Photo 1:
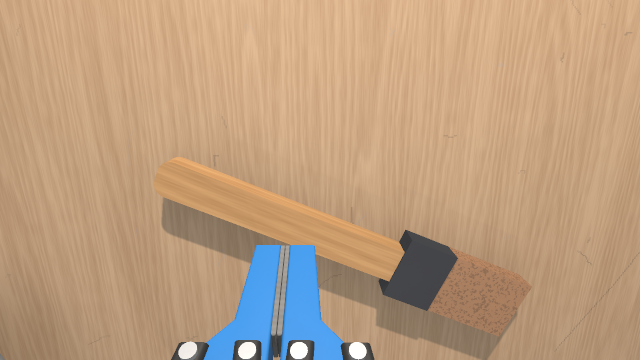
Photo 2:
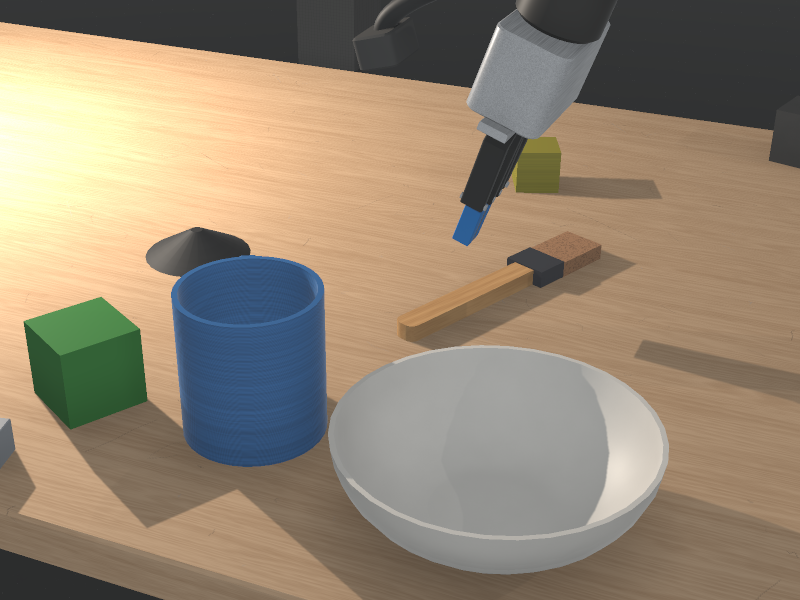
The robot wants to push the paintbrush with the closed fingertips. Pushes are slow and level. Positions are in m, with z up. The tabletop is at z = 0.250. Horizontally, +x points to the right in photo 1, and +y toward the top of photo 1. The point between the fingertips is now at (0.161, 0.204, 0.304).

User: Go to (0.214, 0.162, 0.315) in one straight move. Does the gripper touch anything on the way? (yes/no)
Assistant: no
